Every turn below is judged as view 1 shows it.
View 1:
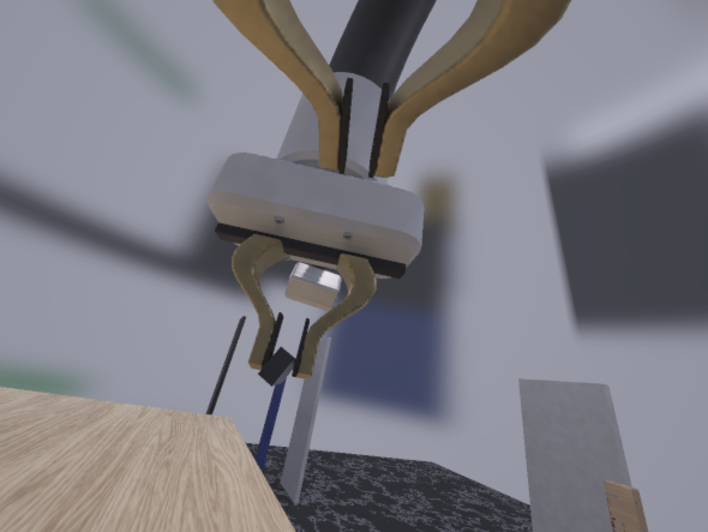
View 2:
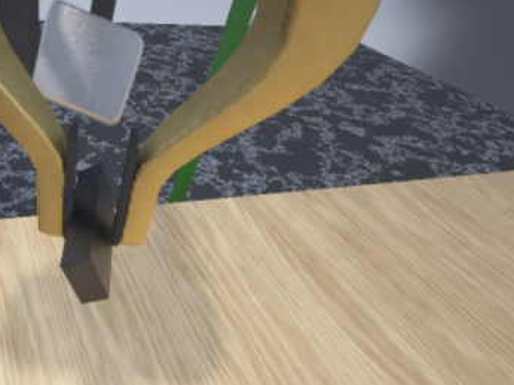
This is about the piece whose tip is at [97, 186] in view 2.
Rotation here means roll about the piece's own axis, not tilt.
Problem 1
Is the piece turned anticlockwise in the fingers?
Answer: no
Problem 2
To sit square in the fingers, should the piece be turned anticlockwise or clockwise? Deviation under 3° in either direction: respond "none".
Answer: anticlockwise
